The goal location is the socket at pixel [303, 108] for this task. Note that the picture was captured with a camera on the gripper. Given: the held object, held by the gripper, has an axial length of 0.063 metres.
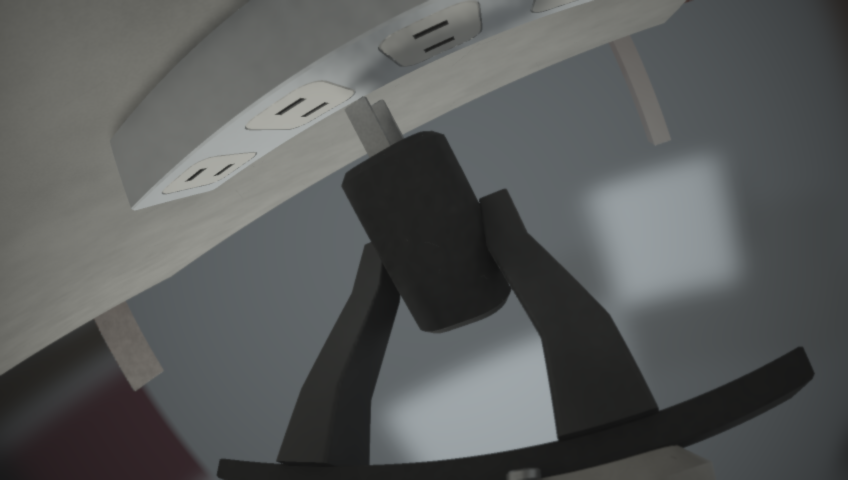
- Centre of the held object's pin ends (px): [364, 103]
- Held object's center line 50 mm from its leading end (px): [450, 266]
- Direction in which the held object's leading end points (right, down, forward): [-0.46, -0.87, -0.15]
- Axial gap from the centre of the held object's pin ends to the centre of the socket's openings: 3.8 mm
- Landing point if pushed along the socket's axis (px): [359, 91]
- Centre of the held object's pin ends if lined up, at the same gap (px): [309, 121]
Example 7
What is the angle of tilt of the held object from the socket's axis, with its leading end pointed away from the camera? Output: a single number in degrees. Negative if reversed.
1.2
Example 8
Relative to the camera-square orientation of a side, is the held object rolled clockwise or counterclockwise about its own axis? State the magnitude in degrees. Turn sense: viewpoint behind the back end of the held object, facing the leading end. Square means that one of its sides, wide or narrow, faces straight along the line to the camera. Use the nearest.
Counterclockwise, 19.0°
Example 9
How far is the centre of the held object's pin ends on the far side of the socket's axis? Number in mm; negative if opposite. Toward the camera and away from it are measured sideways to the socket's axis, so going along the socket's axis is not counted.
7.1
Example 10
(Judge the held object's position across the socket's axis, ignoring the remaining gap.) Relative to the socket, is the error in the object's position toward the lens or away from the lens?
Away from the lens
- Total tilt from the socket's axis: 3.4°
